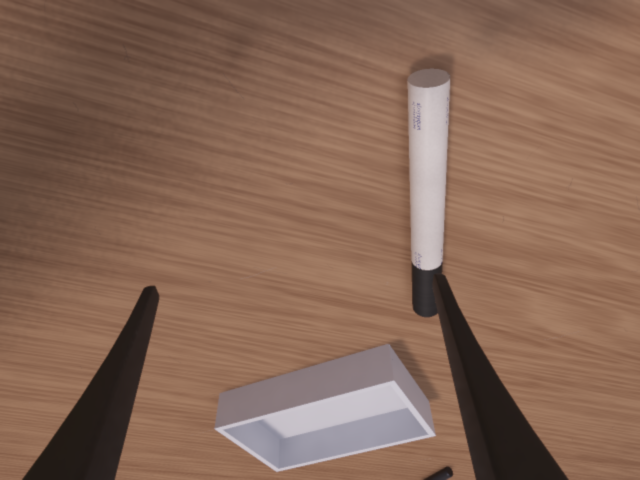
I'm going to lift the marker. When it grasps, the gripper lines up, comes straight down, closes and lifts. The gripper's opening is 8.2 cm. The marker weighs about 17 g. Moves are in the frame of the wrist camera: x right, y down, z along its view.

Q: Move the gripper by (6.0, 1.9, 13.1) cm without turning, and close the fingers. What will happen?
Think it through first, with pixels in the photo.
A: Open fingertips: (339, 300) and (483, 294)
Their height above the table: 0.8 cm
Way in: clear.
The fingers overlap it by 0.8 cm from their tips.
Width at the pads: 1.6 cm
Once gripped, the pads press on it head-on.
Weight: about 17 g
Center of mass: (427, 216), 6.1 cm horizontally from the middle of where it's gripped
The pads can hold that.
Answer: It's held firmly, and lifts cleanly.
